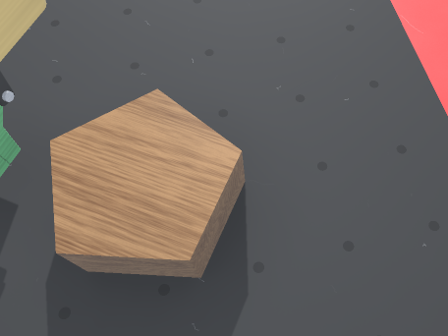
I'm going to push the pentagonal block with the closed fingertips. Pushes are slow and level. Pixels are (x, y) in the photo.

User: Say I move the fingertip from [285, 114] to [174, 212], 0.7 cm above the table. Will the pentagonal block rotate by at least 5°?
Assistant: Yes
